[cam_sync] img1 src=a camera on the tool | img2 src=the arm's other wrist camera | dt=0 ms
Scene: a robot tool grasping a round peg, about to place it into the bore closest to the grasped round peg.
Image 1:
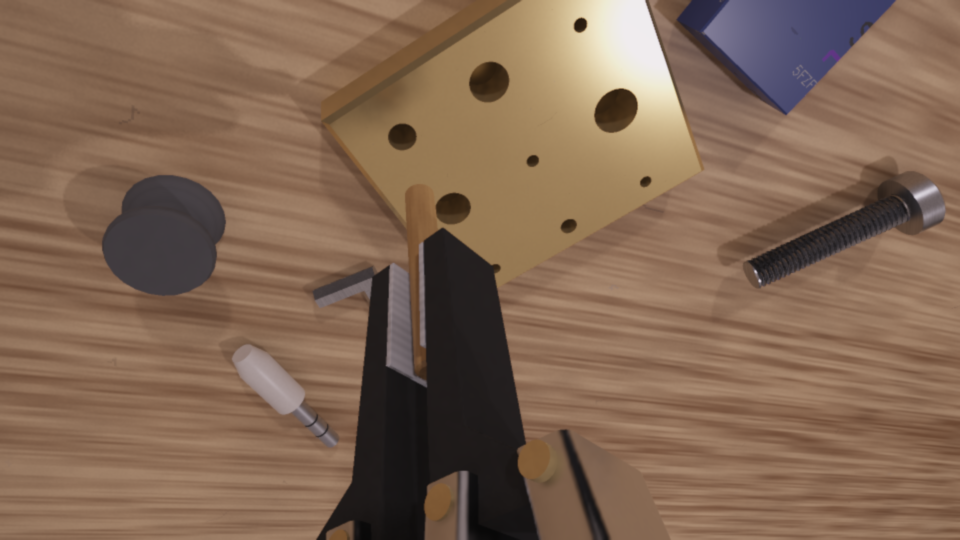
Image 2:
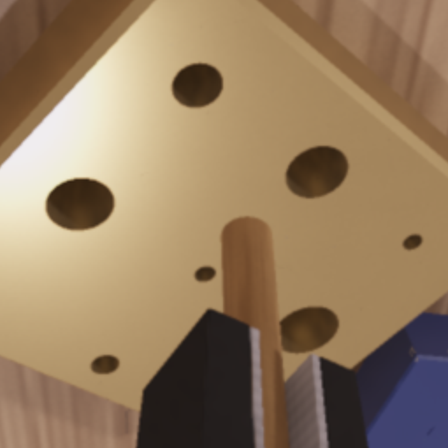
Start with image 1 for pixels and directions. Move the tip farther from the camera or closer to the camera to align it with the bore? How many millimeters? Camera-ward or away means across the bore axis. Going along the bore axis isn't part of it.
Closer, 0.4 mm

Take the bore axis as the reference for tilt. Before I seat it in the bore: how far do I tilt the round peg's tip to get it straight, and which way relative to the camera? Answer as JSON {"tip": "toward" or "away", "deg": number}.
{"tip": "away", "deg": 9}
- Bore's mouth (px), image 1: (402, 137)
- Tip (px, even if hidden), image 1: (419, 193)
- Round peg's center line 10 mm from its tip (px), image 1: (421, 222)
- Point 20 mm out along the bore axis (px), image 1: (410, 169)
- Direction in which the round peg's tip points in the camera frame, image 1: [-0.12, -0.72, 0.69]
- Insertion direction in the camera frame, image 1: [-0.21, -0.58, 0.79]
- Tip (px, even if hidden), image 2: (246, 232)
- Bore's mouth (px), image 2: (197, 85)
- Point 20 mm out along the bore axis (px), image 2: (227, 170)
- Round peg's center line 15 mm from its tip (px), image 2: (251, 314)
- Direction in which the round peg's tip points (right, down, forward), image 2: [-0.09, -0.75, 0.66]
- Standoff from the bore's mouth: 32.0 mm
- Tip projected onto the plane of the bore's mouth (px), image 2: (197, 89)
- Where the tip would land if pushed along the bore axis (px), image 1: (404, 137)

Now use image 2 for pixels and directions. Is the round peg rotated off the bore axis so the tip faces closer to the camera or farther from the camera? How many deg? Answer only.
Farther, 4°

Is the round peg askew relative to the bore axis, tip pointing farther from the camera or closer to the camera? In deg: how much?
Farther, 4°

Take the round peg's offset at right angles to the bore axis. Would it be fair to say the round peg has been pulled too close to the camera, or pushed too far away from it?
pushed

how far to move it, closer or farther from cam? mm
closer, 0.6 mm
